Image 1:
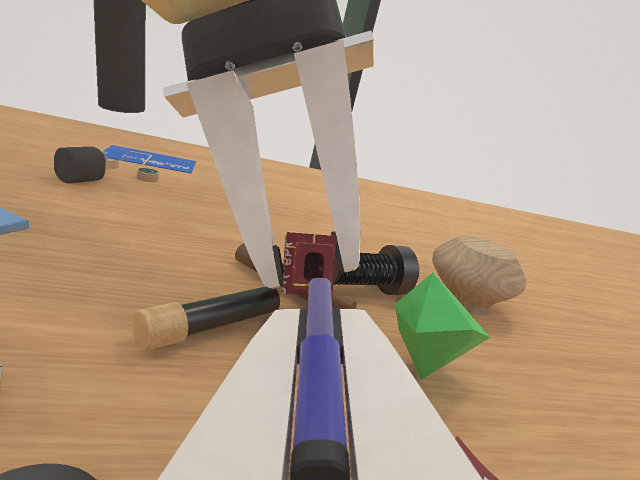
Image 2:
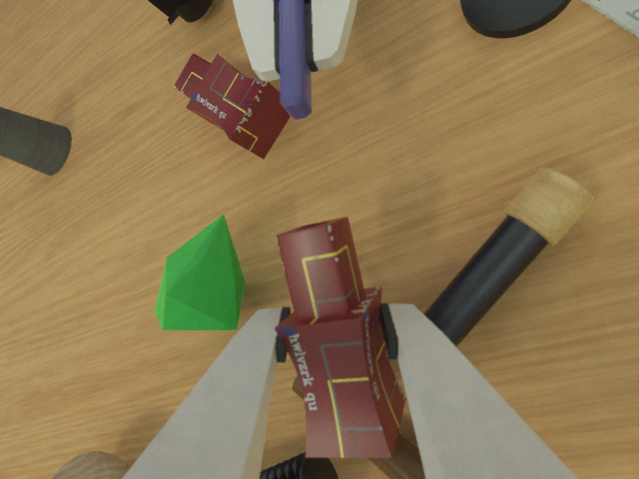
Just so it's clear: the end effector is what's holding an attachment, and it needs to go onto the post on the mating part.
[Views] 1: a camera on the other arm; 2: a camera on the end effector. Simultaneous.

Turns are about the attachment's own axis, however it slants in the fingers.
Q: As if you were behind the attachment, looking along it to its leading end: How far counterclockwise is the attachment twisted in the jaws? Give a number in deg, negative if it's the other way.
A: 18
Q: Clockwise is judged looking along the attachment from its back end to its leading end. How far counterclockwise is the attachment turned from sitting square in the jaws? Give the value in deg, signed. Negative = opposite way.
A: 18
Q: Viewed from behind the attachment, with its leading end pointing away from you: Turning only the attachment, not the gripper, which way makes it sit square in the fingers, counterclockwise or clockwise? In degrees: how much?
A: 18 deg clockwise
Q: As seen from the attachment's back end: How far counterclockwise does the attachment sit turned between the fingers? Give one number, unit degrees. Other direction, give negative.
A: 18
